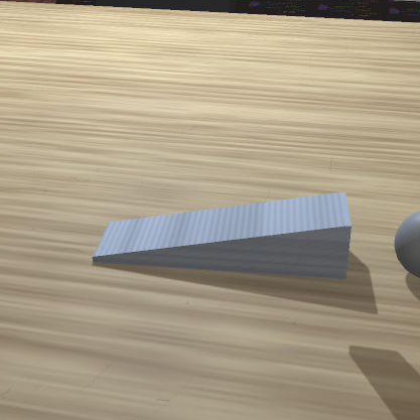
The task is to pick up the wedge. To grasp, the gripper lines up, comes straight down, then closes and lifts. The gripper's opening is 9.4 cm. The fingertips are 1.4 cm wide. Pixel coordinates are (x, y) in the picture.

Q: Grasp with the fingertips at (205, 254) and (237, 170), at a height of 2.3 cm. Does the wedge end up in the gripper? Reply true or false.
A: false
